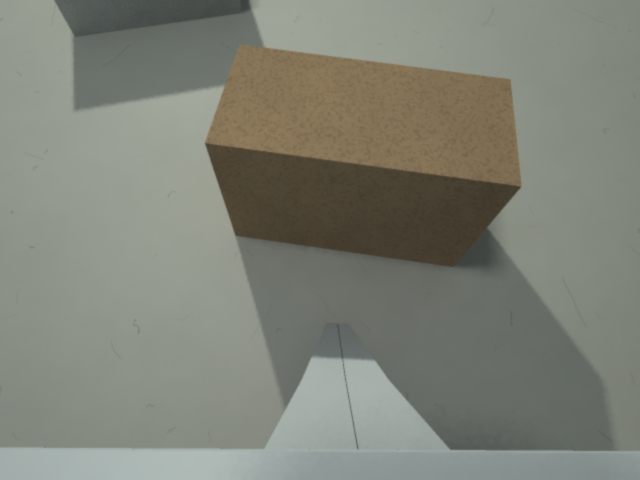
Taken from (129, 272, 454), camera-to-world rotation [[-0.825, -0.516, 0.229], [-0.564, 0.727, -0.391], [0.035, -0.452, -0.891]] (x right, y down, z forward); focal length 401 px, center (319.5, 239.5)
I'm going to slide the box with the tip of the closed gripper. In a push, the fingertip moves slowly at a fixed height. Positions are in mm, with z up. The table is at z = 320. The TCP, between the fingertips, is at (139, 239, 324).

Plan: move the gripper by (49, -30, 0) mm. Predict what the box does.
It slides, and turns clockwise by about 25° (seen from above).
